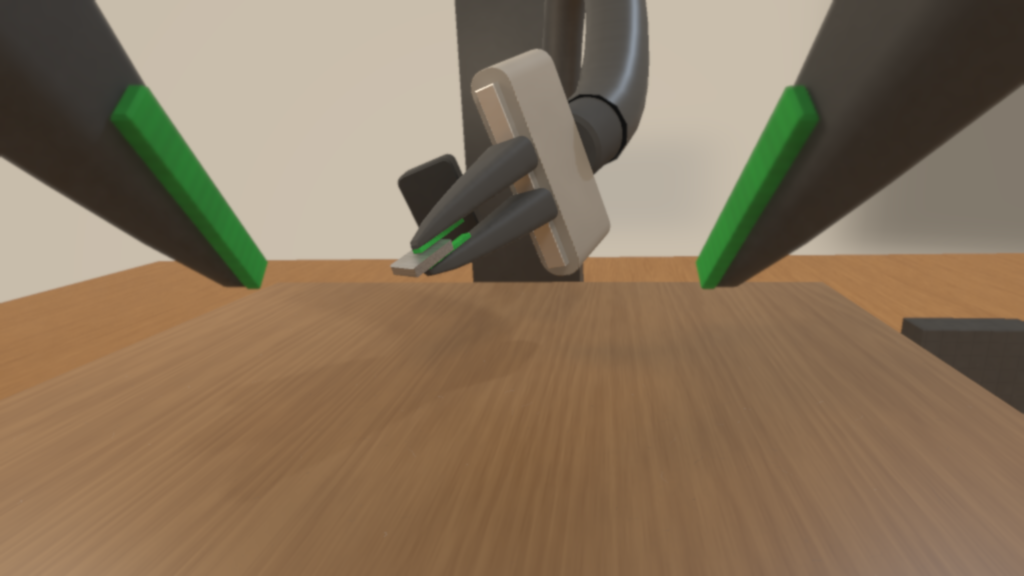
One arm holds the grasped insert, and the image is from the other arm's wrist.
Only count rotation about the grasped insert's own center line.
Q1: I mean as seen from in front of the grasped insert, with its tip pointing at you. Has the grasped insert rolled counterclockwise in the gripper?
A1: No
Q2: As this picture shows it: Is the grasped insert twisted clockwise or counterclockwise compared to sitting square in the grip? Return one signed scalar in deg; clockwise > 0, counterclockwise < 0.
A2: +13
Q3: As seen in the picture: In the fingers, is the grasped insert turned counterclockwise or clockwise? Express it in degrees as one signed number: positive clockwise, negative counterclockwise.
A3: +13
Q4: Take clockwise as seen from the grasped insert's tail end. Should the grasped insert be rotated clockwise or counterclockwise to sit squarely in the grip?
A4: Clockwise
